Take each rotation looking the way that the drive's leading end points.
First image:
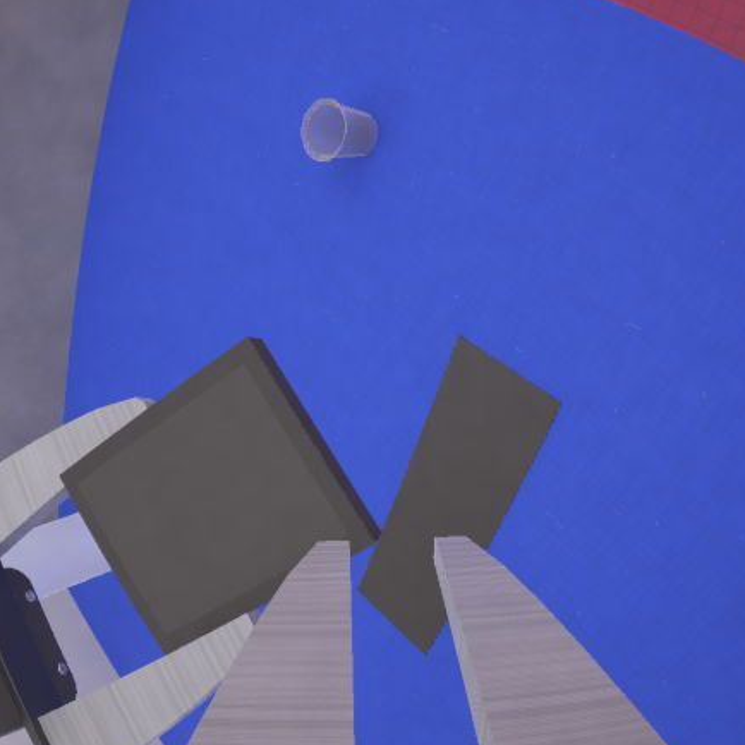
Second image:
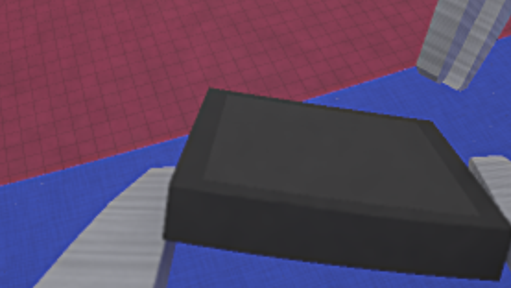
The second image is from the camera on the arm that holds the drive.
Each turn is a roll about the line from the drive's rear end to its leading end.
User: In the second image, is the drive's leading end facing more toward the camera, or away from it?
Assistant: away
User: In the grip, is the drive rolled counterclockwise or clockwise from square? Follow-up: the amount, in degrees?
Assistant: clockwise, 11 degrees
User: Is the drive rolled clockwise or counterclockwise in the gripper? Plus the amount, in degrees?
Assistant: clockwise, 11 degrees
